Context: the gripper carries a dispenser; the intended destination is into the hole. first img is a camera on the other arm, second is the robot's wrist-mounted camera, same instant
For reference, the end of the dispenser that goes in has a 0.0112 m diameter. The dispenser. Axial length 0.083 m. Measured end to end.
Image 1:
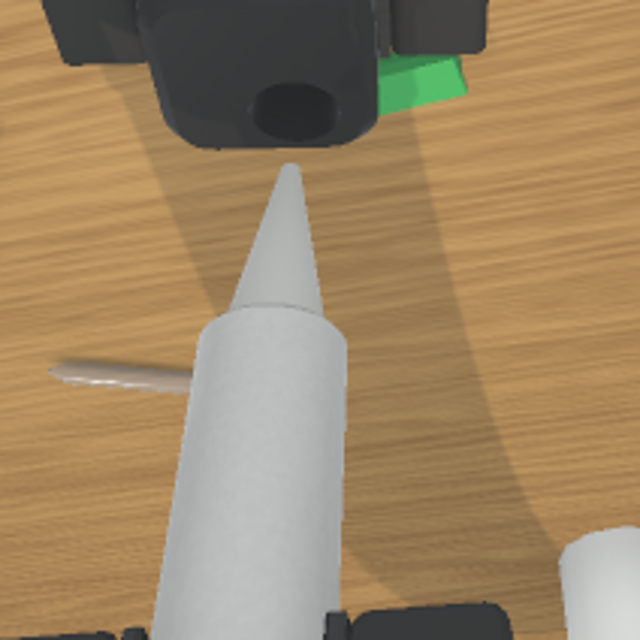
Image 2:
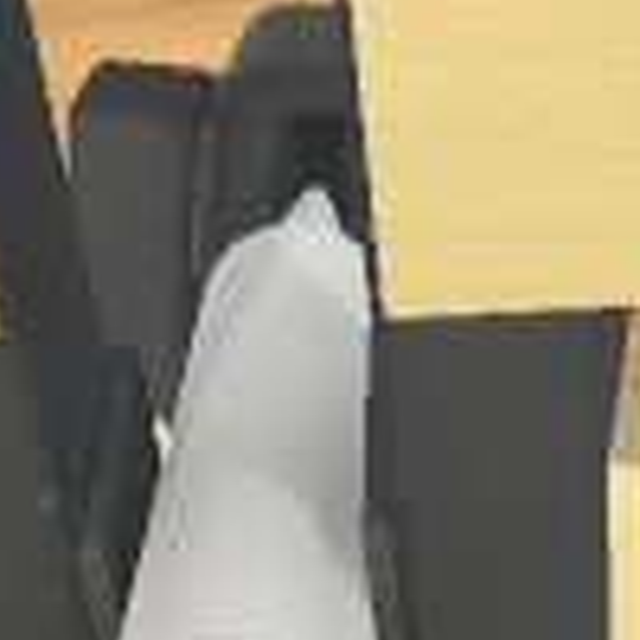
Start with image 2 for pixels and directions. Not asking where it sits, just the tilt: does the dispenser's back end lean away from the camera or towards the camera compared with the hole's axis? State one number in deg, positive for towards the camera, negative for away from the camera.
-3

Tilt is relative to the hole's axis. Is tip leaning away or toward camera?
toward

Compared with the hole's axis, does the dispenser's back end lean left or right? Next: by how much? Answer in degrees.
Right, 1°

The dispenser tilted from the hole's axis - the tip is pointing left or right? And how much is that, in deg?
Left, 1°
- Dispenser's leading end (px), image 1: [290, 169]
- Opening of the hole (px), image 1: [295, 112]
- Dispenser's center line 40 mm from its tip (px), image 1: [256, 521]
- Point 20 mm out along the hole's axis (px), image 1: [284, 250]
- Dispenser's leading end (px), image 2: [315, 199]
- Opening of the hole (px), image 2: [320, 170]
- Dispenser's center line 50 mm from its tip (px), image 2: [274, 477]
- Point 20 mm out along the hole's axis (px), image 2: [306, 246]
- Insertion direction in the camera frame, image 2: [0.00, -0.46, 0.89]
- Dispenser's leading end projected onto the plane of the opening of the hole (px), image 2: [321, 168]
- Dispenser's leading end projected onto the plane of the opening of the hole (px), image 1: [294, 113]
